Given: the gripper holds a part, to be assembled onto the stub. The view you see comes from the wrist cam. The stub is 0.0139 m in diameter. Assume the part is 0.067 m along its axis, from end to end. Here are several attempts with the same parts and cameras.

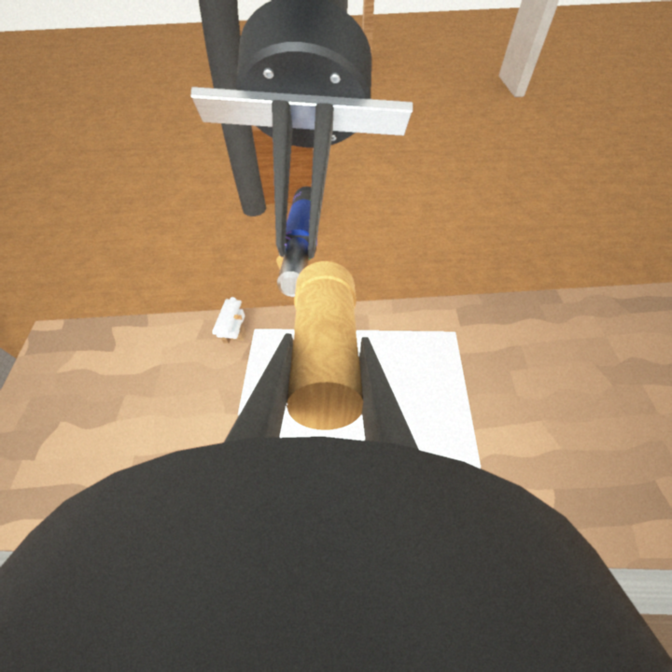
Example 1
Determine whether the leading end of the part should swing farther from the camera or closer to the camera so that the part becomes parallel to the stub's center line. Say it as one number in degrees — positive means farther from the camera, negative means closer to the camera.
+3
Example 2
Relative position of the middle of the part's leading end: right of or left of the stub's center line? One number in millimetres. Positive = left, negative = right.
-15.8
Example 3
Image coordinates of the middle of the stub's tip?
(290, 286)
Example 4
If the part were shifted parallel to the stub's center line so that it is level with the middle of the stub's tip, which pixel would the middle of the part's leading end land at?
(325, 271)

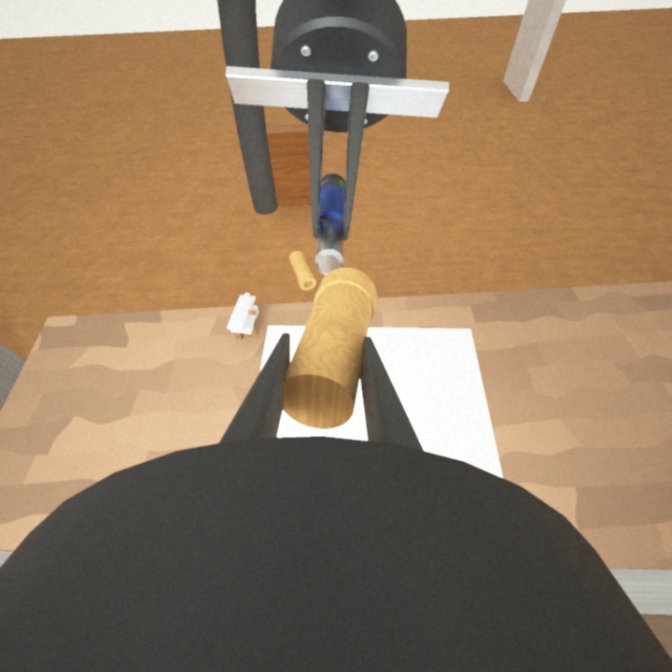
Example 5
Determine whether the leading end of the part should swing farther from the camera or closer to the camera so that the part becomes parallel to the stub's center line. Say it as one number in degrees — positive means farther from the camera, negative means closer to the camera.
-1
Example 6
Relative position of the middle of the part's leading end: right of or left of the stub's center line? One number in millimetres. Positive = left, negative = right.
-8.6
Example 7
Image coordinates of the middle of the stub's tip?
(329, 264)
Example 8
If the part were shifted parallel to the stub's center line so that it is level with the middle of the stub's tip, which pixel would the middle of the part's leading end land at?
(347, 275)

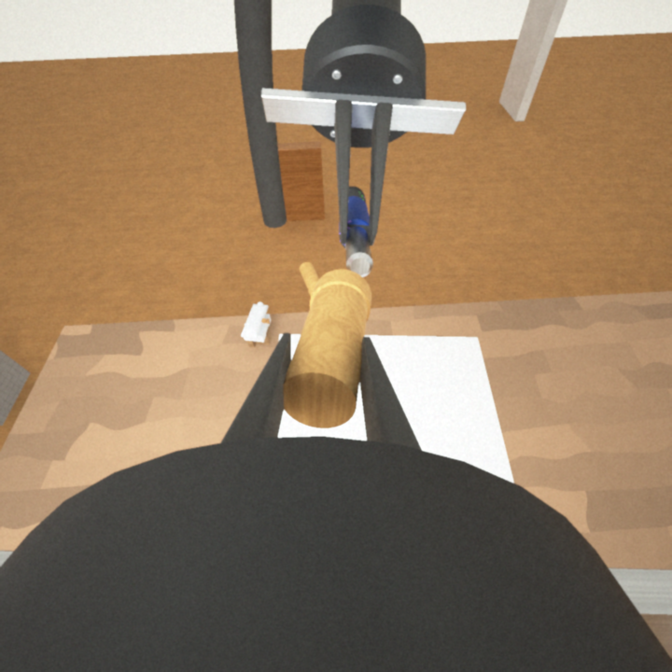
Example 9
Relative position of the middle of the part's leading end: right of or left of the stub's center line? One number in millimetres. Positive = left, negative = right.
+9.1
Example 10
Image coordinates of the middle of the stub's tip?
(359, 266)
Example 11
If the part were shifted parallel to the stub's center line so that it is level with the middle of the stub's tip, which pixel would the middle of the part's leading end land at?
(342, 268)

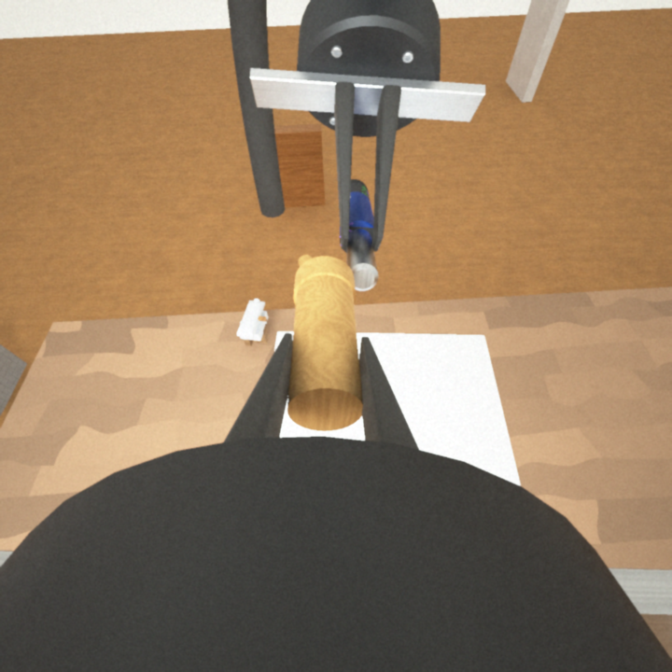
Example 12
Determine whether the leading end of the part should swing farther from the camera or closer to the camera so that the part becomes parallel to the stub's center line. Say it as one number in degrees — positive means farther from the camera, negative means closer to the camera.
+8
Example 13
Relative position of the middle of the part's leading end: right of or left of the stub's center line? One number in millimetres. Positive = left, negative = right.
+17.0
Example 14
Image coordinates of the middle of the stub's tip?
(363, 279)
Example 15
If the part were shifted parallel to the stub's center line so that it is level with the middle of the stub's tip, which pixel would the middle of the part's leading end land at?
(325, 276)

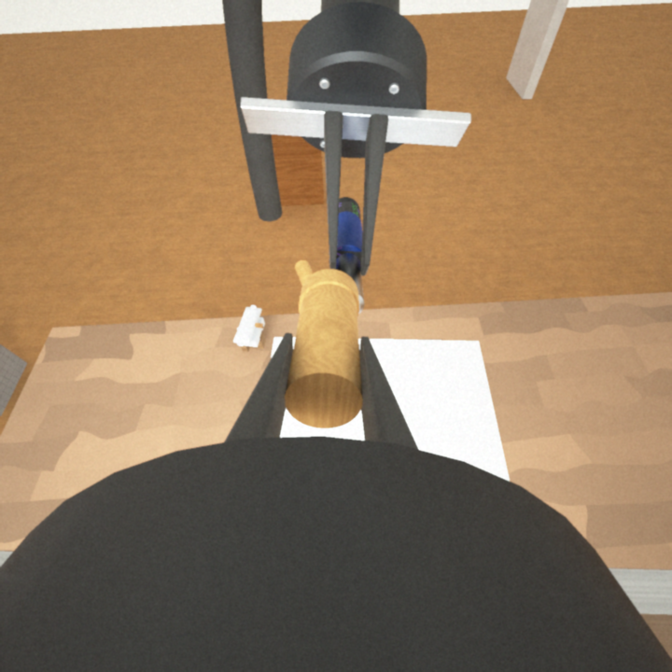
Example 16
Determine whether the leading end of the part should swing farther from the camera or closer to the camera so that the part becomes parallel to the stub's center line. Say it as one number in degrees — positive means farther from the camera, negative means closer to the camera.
-3
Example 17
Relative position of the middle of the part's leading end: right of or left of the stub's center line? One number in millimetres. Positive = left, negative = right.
+9.0
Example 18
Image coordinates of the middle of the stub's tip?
(349, 307)
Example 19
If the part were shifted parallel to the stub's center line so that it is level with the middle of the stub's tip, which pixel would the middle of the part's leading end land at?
(329, 294)

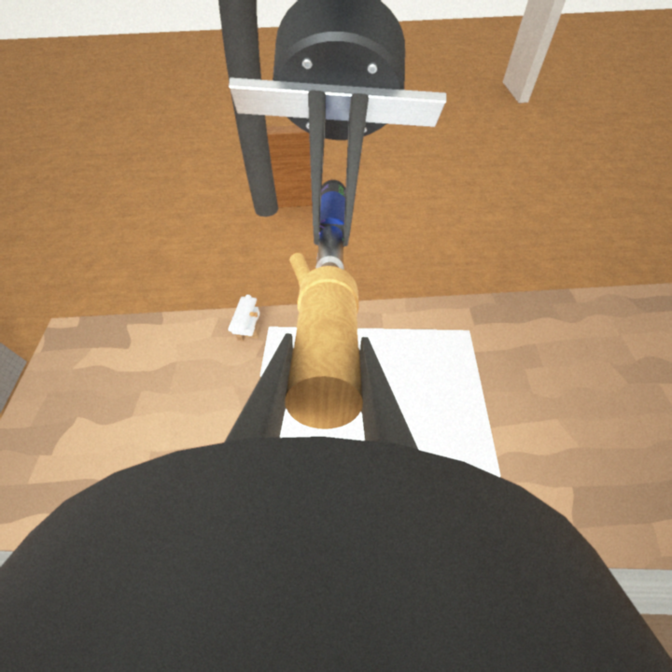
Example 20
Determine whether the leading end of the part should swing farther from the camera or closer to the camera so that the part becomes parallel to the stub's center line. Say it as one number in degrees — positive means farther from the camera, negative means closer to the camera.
0
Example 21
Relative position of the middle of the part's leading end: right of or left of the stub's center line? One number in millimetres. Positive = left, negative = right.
0.0
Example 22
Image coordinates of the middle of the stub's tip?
(329, 271)
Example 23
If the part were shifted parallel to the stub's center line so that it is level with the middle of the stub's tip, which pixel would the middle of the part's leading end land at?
(329, 271)
